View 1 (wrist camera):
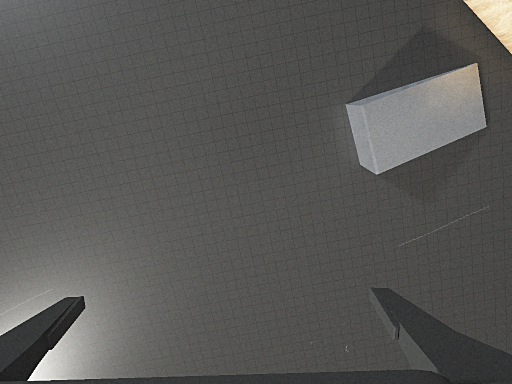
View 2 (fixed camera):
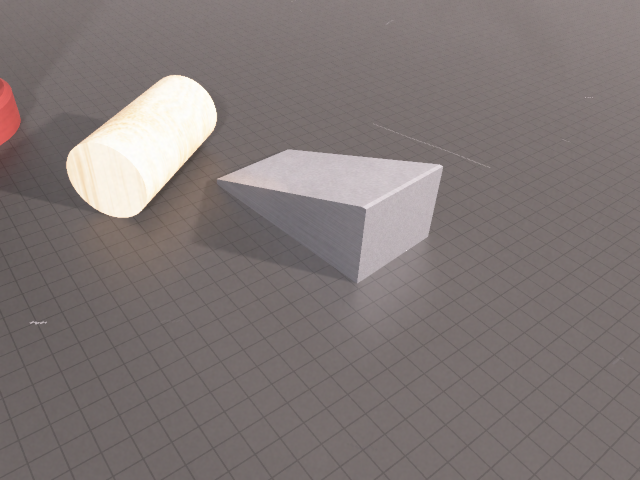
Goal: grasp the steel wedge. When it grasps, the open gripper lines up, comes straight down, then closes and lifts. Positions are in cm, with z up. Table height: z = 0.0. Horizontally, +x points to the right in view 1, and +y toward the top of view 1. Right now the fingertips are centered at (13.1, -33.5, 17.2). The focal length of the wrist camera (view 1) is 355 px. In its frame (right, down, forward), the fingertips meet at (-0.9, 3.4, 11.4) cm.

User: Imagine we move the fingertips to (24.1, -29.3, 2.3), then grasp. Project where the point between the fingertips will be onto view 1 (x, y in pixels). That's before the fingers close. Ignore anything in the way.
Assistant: (398, 126)

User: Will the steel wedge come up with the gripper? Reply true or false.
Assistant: false
